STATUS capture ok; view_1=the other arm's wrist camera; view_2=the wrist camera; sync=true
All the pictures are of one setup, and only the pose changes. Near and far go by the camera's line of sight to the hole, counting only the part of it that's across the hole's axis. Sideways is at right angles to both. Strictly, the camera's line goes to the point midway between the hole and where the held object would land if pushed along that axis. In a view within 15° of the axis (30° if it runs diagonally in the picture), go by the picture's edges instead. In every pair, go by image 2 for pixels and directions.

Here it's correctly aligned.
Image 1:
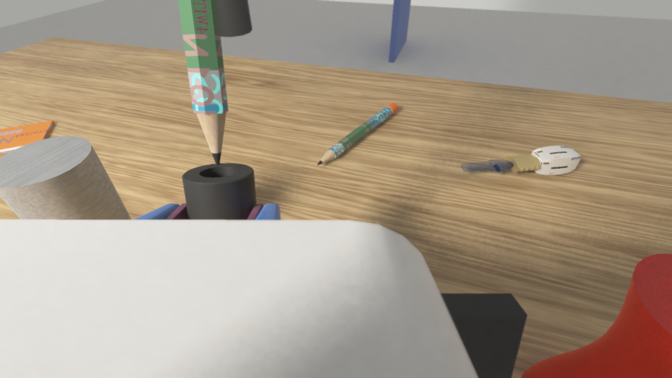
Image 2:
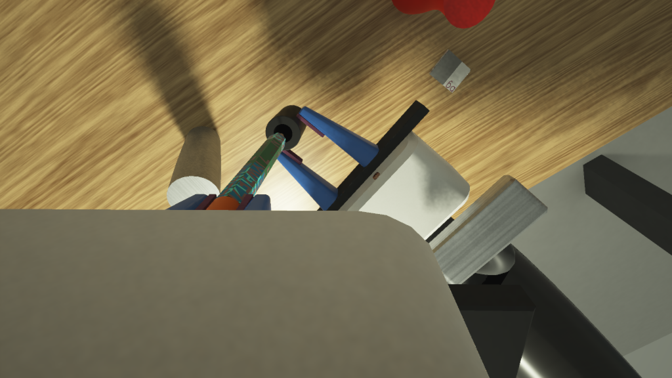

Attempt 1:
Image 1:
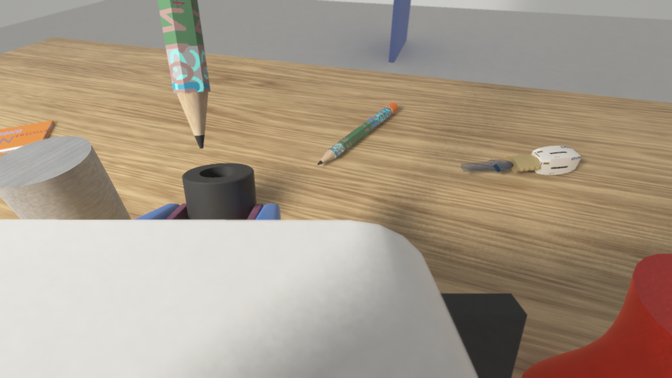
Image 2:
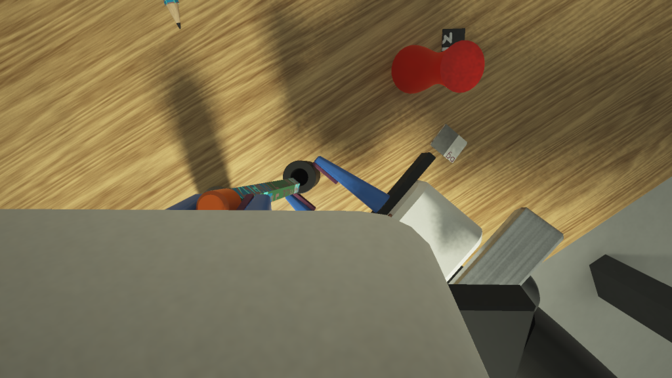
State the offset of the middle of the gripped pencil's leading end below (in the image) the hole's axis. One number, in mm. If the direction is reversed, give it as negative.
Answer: +4.2

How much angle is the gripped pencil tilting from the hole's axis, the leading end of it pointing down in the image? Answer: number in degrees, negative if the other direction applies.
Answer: +0.3

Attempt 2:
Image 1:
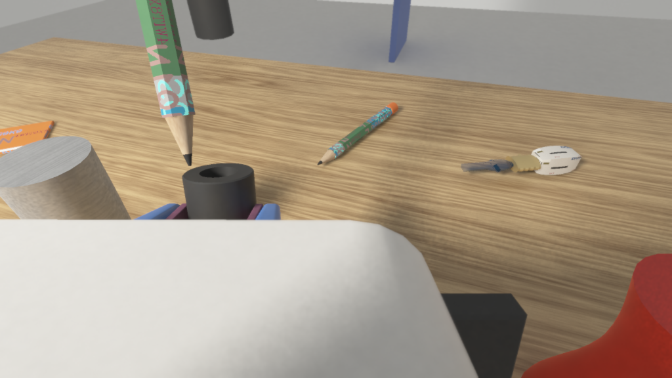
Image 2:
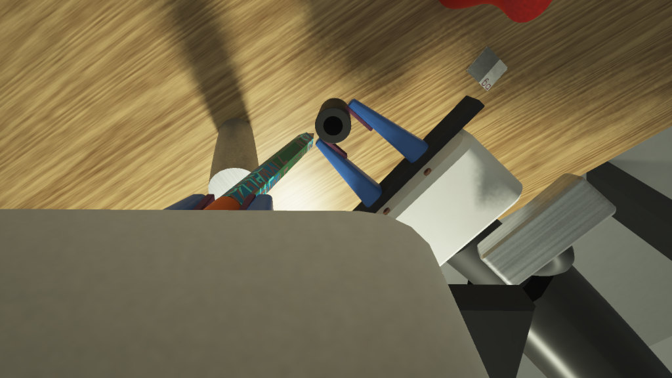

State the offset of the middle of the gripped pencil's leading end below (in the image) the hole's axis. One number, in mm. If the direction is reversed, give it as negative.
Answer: +4.7

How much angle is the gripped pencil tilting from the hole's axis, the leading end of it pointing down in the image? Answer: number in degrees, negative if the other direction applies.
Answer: -0.4

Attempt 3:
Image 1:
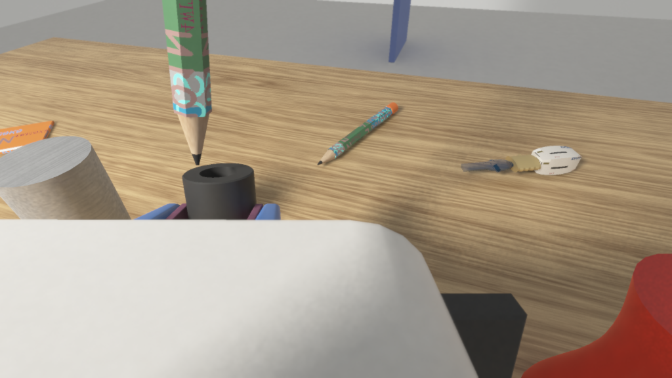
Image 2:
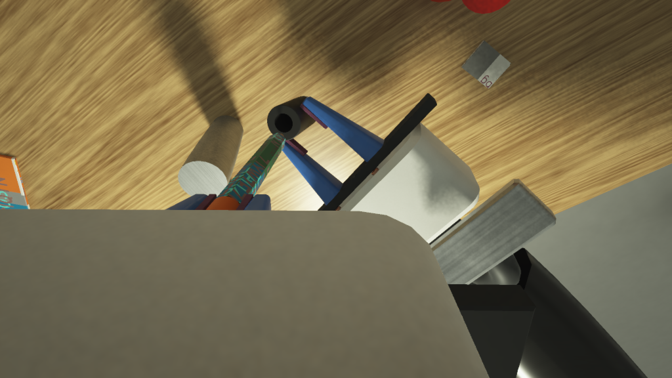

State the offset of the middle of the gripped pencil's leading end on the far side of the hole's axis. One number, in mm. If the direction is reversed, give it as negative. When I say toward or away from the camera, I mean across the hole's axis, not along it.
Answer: +3.0

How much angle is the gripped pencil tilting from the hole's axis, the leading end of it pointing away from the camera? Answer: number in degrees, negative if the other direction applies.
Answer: +9.4

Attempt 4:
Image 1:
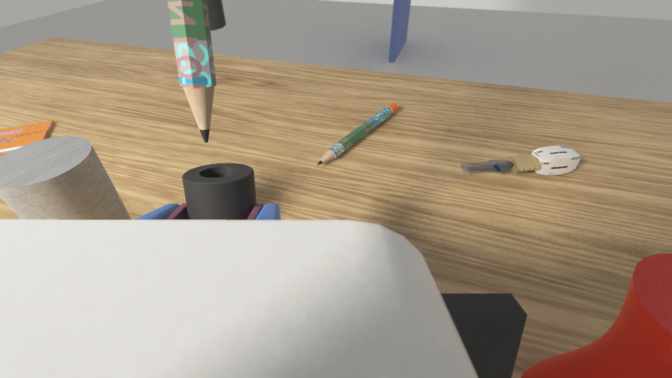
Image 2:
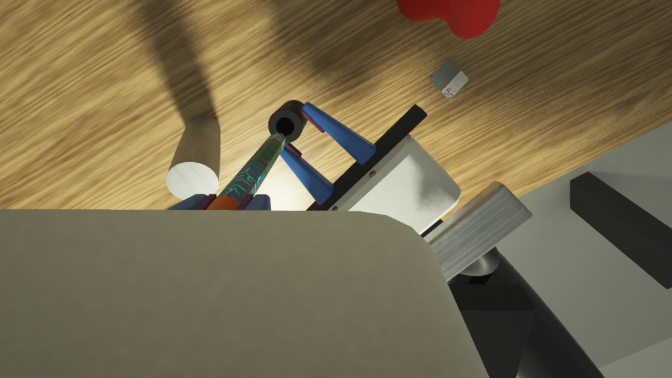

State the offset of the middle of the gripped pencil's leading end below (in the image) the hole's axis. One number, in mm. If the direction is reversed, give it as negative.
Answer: +2.5

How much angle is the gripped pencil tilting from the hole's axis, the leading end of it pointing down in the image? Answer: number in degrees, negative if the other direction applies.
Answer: 0.0

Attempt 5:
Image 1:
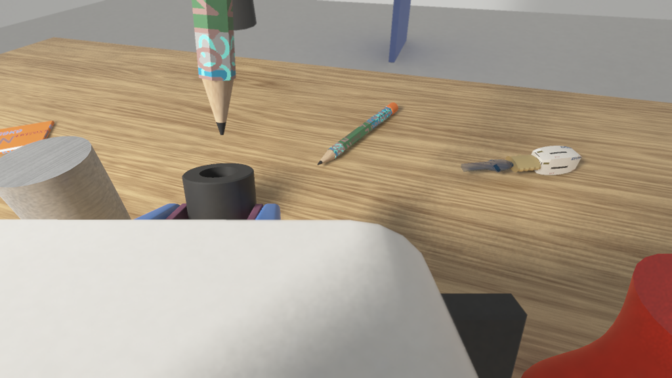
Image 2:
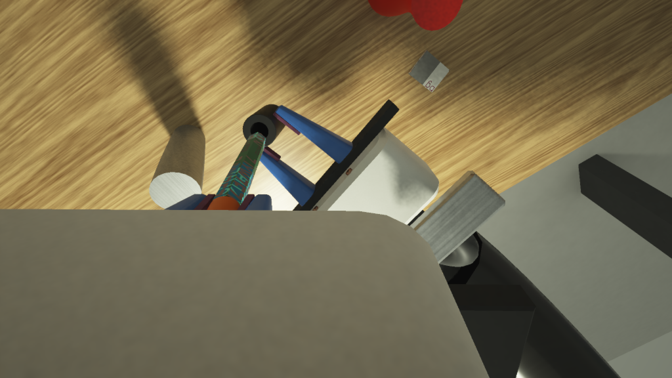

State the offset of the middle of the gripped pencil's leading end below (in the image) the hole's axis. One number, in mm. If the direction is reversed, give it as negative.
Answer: -1.0

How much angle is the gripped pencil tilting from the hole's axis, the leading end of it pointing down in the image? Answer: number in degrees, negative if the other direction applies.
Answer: -0.2
